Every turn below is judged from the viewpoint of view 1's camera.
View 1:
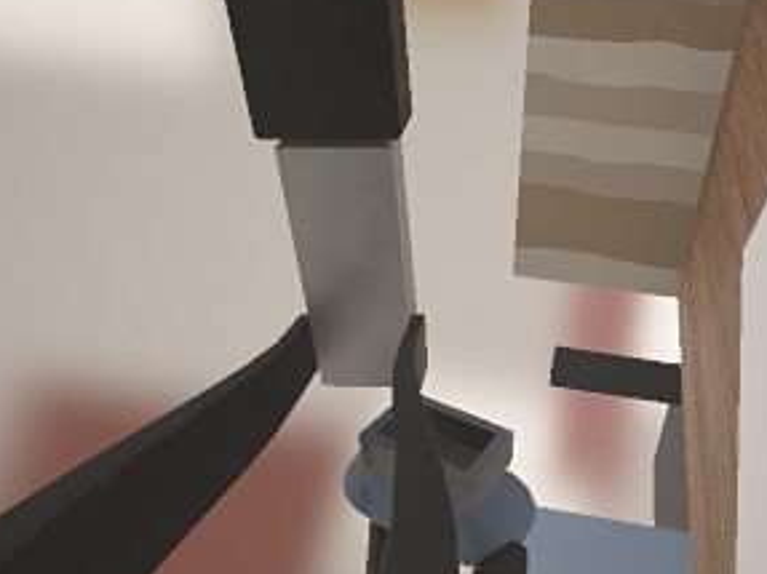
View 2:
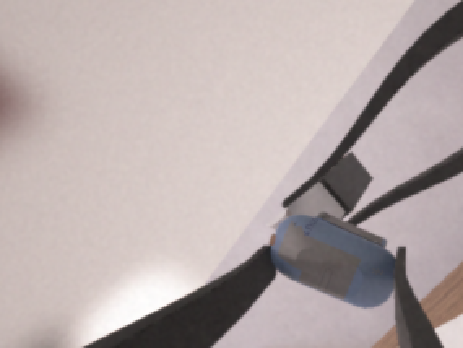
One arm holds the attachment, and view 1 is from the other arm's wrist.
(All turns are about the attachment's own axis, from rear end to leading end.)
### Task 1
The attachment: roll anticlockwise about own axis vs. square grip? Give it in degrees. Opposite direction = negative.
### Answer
24
